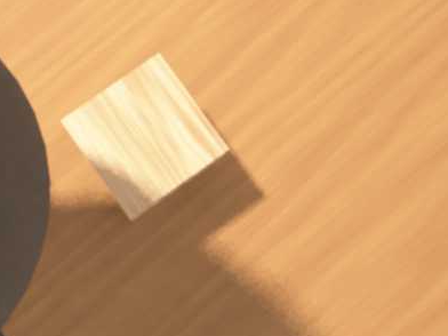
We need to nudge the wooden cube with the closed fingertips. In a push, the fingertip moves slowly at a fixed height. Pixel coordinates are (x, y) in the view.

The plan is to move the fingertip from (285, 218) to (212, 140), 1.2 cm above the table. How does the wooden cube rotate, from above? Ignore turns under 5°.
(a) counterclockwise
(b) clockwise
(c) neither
a
